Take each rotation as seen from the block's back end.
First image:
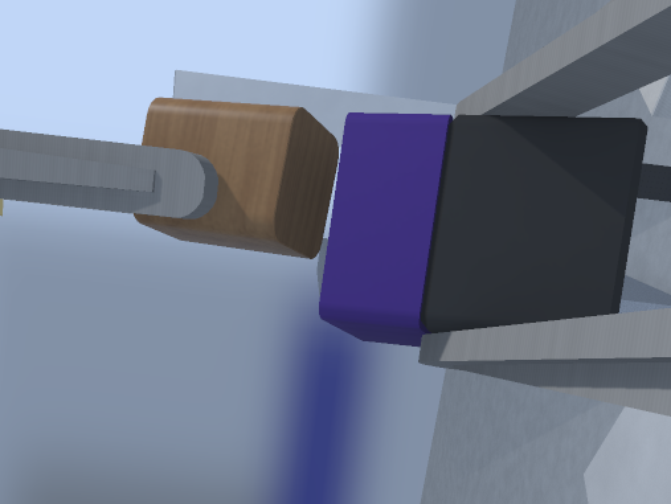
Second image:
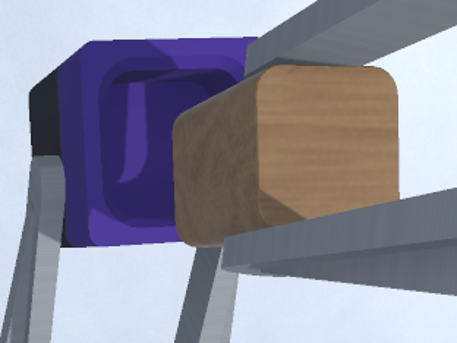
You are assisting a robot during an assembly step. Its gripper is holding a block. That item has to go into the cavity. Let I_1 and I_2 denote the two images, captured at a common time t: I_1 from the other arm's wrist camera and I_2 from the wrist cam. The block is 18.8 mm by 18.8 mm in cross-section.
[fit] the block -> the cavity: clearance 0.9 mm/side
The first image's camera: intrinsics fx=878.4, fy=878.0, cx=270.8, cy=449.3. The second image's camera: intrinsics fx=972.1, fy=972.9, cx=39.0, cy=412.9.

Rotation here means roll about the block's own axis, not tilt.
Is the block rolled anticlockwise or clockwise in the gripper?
anticlockwise
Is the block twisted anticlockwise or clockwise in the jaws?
anticlockwise
